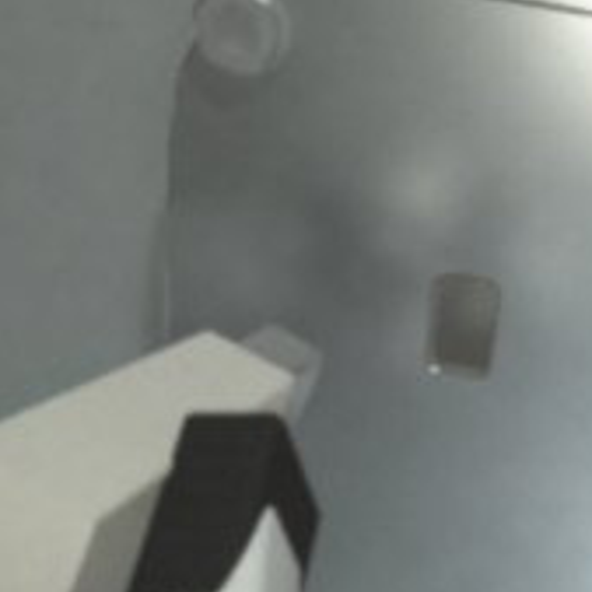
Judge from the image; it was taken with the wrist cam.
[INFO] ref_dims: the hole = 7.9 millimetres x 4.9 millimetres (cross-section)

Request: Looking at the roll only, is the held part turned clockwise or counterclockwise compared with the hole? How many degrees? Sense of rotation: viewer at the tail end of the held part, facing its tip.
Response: clockwise, 19 degrees
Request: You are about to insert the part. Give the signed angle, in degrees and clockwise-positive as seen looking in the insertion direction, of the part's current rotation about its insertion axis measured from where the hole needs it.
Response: +19°
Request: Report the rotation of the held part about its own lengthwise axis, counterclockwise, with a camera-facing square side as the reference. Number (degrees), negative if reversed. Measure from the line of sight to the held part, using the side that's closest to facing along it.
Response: 28
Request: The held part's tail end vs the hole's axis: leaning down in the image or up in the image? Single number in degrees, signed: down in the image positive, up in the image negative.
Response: -1
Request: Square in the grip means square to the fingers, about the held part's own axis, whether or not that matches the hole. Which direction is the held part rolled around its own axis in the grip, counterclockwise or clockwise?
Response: clockwise
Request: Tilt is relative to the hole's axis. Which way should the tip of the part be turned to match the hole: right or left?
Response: Left
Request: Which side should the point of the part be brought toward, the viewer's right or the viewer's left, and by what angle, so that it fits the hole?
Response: The viewer's left, 5°
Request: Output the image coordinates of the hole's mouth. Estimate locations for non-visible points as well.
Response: (462, 326)
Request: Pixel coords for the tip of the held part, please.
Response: (279, 381)
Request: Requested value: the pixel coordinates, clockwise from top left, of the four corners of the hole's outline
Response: (436, 273), (498, 283), (487, 377), (427, 368)
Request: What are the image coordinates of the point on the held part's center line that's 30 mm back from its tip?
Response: (37, 547)
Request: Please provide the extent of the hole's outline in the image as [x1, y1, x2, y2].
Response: [427, 273, 498, 377]
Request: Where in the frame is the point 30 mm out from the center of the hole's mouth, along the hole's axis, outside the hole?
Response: (371, 455)
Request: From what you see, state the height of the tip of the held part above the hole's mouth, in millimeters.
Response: 14.6 mm
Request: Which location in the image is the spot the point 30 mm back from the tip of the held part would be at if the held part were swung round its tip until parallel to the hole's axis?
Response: (95, 559)
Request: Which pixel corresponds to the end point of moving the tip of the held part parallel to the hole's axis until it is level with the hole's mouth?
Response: (335, 327)
